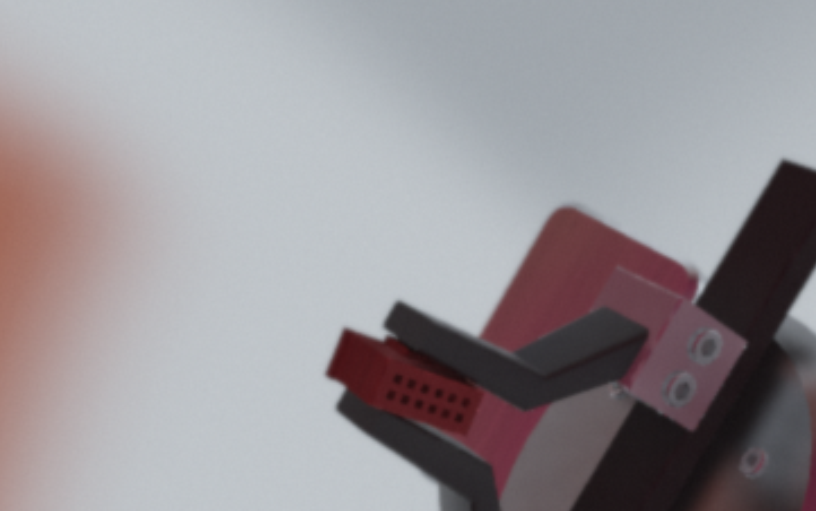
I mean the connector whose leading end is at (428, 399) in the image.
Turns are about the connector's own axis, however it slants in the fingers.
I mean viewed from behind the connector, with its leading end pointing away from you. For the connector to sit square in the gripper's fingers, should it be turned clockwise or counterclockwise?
Counterclockwise
